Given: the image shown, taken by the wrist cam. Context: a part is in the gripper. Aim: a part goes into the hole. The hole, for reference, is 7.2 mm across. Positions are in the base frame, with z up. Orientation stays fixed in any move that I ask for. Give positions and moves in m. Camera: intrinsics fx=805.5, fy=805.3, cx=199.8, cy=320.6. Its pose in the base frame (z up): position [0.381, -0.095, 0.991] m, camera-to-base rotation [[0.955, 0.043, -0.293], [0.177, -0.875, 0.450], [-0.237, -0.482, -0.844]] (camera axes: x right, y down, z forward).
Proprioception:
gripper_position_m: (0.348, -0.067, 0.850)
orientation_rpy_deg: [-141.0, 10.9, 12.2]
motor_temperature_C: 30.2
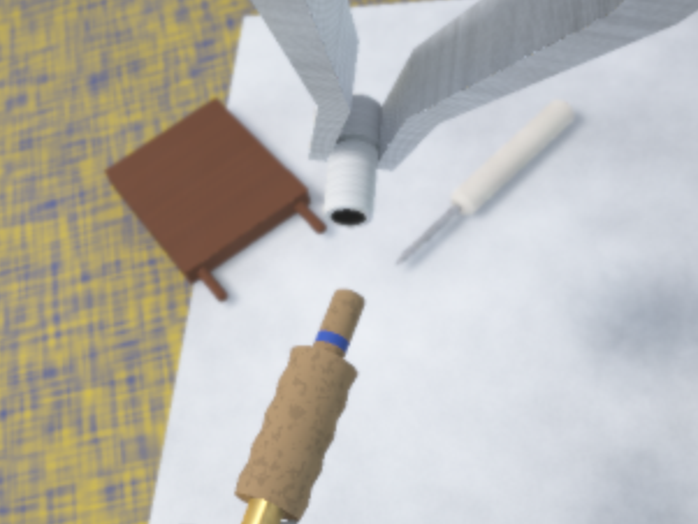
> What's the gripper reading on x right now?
0.348 m
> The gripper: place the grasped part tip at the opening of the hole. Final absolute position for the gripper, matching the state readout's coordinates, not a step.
(0.345, -0.045, 0.845)
